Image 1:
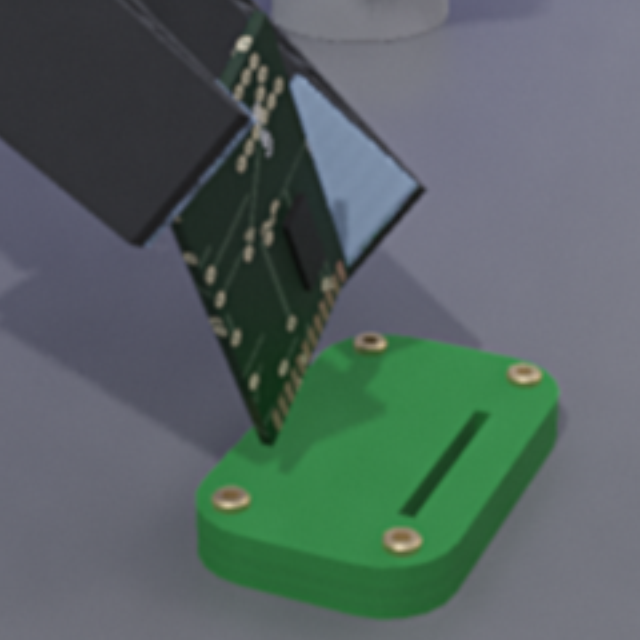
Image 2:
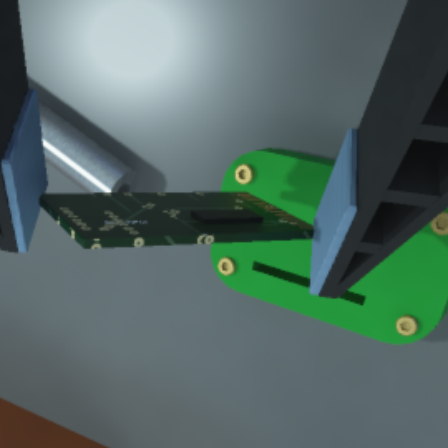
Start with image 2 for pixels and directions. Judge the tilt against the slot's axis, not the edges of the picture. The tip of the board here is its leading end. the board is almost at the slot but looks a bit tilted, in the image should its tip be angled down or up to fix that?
its tip should be angled up.

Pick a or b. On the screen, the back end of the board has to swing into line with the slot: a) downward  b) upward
a

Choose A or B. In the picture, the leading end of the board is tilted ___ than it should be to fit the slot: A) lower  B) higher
A

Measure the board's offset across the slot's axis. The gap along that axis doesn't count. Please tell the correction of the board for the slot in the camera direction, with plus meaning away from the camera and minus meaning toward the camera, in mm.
+7.8 mm

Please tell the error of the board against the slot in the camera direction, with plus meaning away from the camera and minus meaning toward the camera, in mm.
-7.8 mm

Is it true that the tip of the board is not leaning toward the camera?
No

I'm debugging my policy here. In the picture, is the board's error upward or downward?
Upward
